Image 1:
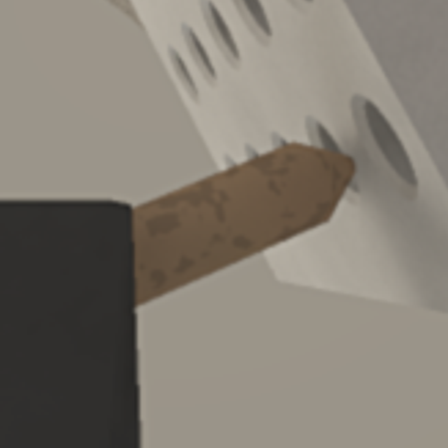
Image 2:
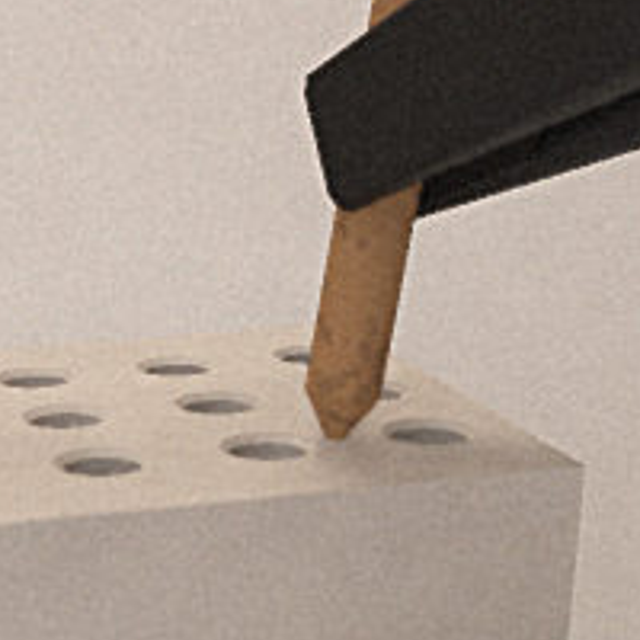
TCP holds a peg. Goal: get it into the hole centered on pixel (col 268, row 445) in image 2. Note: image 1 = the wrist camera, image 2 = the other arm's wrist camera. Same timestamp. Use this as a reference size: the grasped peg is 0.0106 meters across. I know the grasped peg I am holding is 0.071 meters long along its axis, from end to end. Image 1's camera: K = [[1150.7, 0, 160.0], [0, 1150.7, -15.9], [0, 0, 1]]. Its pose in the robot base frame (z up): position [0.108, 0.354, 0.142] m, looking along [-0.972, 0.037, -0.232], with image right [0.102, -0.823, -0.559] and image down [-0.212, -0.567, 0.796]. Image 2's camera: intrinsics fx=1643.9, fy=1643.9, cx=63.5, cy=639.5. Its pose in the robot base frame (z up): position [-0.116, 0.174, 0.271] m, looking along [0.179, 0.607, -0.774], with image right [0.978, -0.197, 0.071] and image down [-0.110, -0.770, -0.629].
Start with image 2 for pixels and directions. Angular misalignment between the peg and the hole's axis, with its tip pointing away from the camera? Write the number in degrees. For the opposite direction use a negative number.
-9.2
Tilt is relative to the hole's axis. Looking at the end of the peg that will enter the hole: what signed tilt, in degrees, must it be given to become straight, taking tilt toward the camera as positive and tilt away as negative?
-9.2°
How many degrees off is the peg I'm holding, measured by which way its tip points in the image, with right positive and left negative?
-8.3°
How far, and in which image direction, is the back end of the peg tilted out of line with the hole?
8.3° to the right
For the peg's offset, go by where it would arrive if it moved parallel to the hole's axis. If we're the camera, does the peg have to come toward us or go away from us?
toward us
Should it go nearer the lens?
Yes
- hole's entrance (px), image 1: [331, 160]
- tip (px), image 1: [350, 164]
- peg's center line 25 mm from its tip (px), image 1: [175, 239]
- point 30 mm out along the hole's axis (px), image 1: [132, 268]
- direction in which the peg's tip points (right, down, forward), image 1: [0.89, -0.30, 0.35]
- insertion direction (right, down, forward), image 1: [0.88, -0.44, 0.19]
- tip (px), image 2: [333, 439]
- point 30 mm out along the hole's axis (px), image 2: [272, 226]
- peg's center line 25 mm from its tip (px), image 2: [367, 257]
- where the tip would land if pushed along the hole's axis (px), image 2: [333, 441]
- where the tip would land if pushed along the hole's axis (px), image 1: [353, 162]
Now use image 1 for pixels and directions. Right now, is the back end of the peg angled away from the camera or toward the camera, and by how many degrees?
Toward the camera, 11.4 degrees
